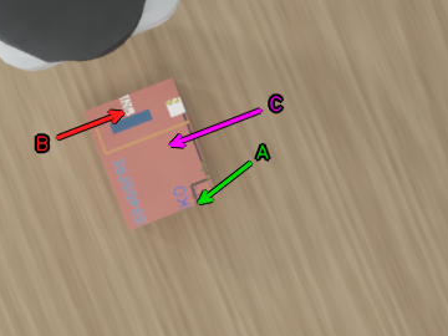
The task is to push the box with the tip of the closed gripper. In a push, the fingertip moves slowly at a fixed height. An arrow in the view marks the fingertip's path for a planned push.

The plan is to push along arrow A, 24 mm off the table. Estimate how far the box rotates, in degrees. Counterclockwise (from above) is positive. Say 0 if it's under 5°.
-22
